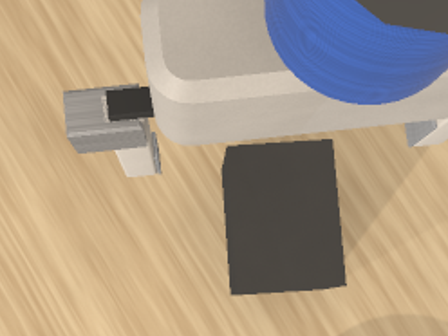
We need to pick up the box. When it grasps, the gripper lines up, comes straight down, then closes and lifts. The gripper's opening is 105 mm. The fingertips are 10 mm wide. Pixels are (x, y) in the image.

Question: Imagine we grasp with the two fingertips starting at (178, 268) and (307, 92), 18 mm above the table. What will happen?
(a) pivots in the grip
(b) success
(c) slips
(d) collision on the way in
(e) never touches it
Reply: c
